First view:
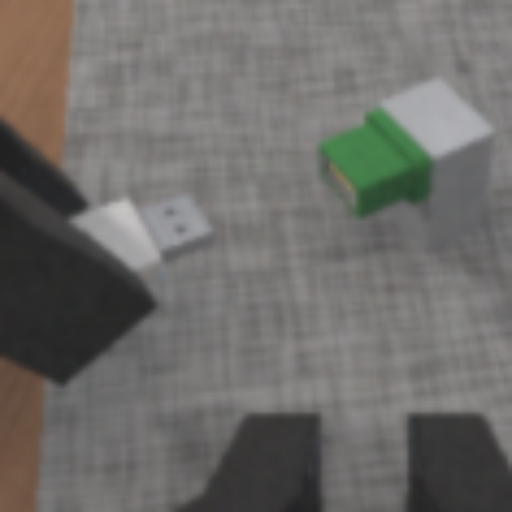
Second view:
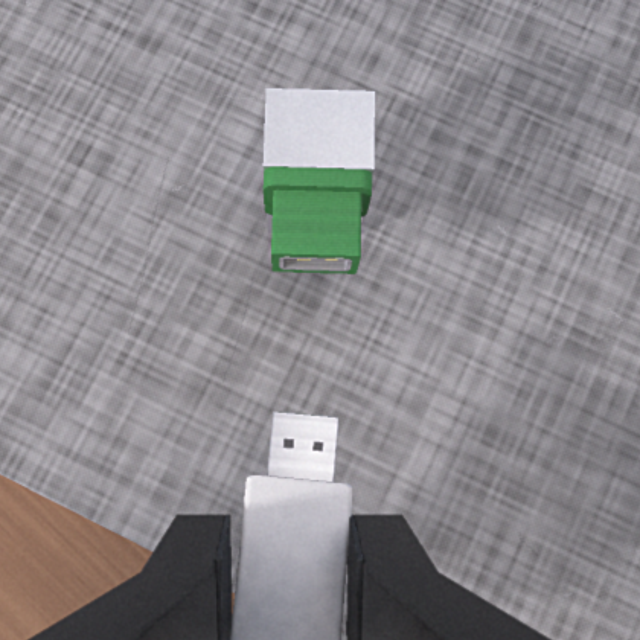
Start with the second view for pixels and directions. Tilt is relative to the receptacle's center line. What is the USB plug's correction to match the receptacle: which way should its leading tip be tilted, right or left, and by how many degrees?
Left, 3.7 degrees
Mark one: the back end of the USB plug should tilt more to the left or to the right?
right
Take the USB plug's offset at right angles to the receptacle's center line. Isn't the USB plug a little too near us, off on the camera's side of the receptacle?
Yes
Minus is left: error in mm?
-1.0 mm
